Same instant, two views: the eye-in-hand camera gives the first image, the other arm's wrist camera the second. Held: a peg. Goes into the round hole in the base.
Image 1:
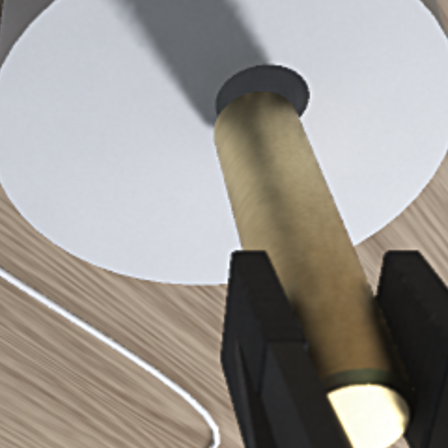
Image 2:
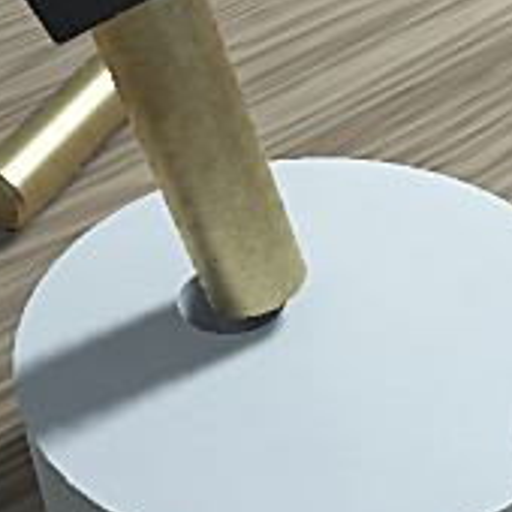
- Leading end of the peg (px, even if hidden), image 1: [254, 126]
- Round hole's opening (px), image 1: [262, 101]
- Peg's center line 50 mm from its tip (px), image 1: [305, 276]
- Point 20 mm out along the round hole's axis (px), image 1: [270, 174]
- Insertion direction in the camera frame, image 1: [0.05, -0.82, 0.57]
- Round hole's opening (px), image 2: [232, 297]
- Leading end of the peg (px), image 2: [260, 290]
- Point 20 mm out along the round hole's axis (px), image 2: [223, 200]
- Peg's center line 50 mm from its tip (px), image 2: [152, 22]
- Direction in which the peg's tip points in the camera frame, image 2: [0.32, 0.72, 0.62]
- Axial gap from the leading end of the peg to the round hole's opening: 2.0 mm
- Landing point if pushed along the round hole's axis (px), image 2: [261, 299]
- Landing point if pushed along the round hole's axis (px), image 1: [254, 120]

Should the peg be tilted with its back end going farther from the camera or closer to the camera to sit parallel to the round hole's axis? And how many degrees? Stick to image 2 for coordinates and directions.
Closer, 4°

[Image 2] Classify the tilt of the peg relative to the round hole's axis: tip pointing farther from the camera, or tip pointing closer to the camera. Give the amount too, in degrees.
Closer, 4°

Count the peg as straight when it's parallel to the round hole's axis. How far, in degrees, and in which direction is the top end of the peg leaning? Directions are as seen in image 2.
15° to the left
